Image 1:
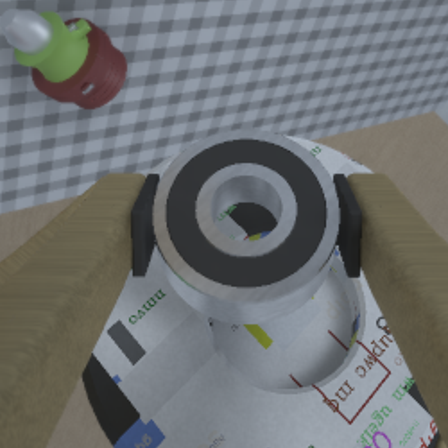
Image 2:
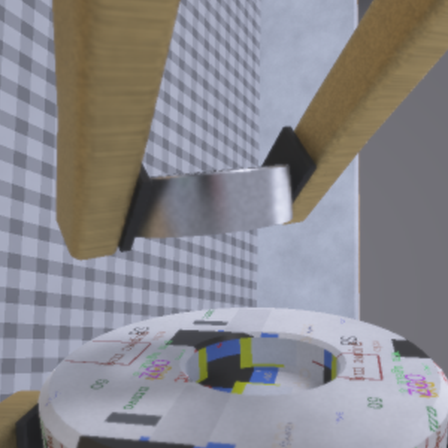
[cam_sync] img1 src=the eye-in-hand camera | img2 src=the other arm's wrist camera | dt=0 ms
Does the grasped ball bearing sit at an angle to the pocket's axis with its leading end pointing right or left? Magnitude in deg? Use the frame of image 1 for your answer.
3 degrees right
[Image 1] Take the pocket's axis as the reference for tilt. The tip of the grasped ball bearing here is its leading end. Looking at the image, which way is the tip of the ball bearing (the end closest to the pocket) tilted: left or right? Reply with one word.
right
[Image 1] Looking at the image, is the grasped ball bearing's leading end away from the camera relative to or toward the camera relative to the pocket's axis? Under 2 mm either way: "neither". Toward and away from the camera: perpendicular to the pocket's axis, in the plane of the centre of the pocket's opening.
neither
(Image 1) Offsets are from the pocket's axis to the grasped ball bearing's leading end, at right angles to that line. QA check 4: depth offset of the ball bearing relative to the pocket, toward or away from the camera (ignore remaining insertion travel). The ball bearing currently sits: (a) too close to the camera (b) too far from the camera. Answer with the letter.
b
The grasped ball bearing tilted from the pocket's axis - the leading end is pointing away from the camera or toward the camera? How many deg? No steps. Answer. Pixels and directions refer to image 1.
2 degrees toward
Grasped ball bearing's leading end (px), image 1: (246, 232)
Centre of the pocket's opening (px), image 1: (284, 302)
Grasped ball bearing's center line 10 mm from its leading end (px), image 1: (246, 208)
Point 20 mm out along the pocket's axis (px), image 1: (293, 272)
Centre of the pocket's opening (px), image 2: (262, 358)
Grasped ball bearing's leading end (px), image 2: (210, 224)
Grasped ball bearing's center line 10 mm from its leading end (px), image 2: (204, 174)
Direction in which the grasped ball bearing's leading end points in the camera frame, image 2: [0.09, 0.96, 0.25]
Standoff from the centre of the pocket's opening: 31.0 mm
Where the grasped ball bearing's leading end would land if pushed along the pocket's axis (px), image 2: (215, 363)
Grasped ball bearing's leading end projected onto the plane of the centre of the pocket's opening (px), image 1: (239, 284)
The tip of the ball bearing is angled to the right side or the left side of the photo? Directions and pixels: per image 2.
It is angled to the right side.
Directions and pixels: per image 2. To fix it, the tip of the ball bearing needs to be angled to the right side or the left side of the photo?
It needs to be angled to the left side.
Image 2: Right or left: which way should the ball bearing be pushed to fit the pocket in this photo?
It should be pushed to the right.
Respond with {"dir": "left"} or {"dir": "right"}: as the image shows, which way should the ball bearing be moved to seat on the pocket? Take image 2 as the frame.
{"dir": "right"}
